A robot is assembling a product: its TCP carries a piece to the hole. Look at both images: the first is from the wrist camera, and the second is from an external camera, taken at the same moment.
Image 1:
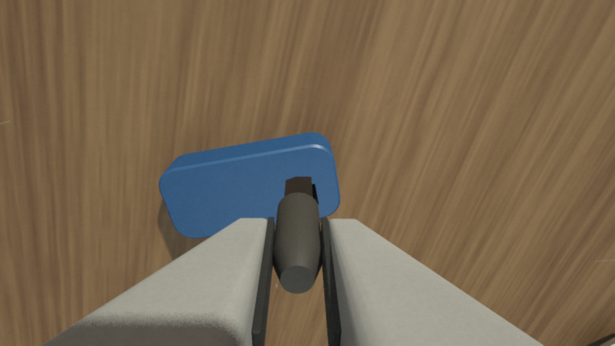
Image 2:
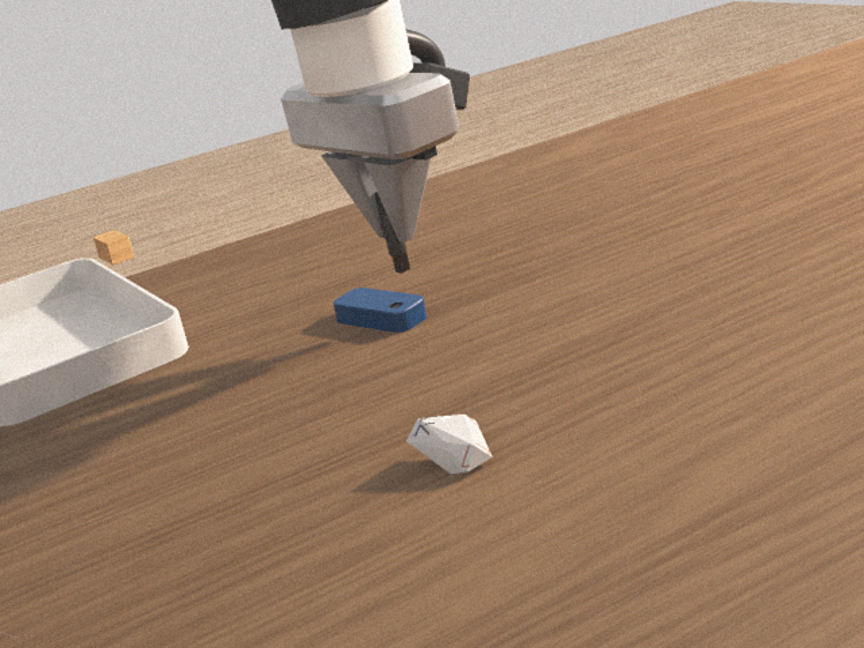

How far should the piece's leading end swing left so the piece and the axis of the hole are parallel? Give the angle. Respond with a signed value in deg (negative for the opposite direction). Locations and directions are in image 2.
1.7
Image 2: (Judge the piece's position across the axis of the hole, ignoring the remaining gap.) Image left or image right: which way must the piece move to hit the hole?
Image left
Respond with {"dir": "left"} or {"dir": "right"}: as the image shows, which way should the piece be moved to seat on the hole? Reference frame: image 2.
{"dir": "left"}
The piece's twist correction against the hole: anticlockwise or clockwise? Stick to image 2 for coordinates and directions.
The twist correction is anticlockwise.
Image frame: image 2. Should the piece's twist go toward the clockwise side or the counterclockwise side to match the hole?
counterclockwise
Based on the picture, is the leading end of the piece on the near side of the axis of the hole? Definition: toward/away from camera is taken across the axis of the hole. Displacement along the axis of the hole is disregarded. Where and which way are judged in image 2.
No
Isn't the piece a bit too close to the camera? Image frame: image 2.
No
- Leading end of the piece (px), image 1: (298,188)
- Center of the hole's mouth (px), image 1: (306,196)
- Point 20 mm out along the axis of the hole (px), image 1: (307,227)
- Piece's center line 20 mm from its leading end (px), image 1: (297,229)
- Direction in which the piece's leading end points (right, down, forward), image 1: [-0.03, -0.44, 0.90]
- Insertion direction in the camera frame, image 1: [-0.04, -0.41, 0.91]
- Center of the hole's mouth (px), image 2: (395,305)
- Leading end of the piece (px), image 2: (402,270)
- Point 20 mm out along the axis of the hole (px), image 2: (389,276)
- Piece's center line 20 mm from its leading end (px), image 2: (395,241)
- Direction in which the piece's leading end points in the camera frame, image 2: [0.20, 0.90, 0.39]
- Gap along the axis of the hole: 18.3 mm
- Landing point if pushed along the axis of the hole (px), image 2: (407,297)
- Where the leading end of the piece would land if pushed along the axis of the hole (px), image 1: (298,163)
